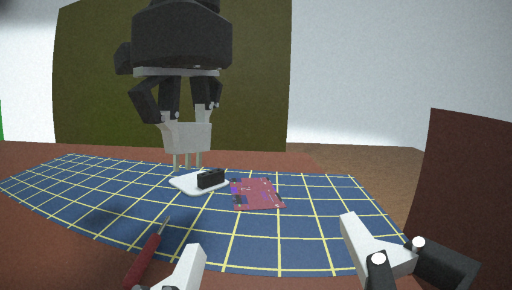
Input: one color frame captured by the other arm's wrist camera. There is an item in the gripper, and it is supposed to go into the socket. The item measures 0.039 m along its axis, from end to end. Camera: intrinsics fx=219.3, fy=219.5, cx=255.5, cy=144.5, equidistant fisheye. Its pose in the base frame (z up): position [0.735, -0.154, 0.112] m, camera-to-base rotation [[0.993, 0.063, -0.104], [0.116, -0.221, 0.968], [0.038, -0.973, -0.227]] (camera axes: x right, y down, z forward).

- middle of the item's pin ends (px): (187, 169)
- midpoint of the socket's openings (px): (210, 172)
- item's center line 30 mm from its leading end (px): (189, 133)
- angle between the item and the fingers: 9°
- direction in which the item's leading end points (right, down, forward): [-0.09, 0.98, 0.15]
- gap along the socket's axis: 30.1 mm
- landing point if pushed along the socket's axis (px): (190, 200)
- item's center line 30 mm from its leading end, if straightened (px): (186, 134)

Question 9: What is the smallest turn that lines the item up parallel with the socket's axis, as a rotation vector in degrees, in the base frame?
[5, -3, 0]

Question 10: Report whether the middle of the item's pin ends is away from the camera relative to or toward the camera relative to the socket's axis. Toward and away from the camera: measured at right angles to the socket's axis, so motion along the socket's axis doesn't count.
toward

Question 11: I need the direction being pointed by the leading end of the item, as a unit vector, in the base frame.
[-0.05, -0.08, -1.00]

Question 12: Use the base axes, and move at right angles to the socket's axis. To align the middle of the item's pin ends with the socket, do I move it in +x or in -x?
-x

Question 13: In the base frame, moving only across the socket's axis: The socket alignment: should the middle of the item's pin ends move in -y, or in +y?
+y

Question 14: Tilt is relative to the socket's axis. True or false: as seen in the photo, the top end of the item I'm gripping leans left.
False

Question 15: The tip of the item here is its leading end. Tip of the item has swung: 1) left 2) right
1

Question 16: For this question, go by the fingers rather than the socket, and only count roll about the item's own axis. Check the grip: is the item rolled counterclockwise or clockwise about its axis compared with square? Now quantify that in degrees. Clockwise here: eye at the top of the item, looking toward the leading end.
clockwise, 21°
